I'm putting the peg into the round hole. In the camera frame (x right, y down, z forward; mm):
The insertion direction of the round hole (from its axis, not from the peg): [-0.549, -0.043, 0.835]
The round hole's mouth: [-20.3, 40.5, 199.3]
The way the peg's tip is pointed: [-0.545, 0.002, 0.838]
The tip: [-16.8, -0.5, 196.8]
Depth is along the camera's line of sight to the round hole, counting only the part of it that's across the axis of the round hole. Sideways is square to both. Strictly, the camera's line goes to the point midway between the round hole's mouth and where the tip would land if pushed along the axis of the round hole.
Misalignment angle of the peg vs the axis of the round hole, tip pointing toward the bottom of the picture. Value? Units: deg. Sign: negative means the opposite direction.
2
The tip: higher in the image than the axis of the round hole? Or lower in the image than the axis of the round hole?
higher
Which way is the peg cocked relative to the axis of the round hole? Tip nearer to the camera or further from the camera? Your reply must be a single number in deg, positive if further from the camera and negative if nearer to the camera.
1
